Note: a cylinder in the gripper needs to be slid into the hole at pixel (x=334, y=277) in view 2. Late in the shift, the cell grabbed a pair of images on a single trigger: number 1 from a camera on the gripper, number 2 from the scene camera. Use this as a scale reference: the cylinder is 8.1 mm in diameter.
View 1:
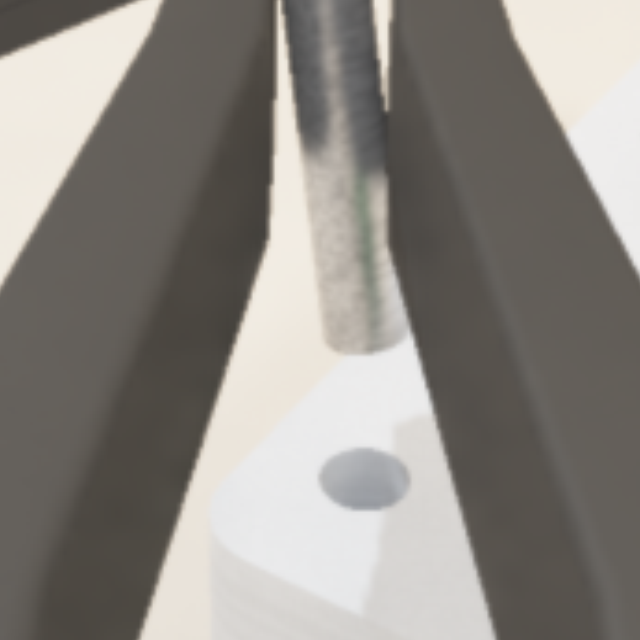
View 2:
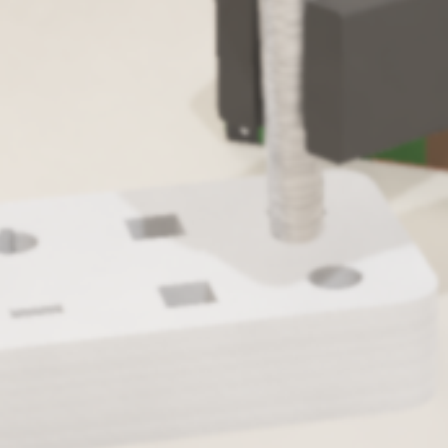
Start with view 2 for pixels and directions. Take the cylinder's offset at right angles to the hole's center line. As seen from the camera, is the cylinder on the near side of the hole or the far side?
near
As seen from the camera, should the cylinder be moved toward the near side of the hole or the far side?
far
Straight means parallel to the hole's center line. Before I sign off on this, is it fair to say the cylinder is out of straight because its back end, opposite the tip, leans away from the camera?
No
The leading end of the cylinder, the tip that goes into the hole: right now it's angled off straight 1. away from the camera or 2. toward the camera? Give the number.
1
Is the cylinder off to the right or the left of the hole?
It's off to the left.
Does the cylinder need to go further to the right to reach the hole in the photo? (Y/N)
Y
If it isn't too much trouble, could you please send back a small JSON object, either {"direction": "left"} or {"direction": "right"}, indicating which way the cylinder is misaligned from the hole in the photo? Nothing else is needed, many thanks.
{"direction": "left"}
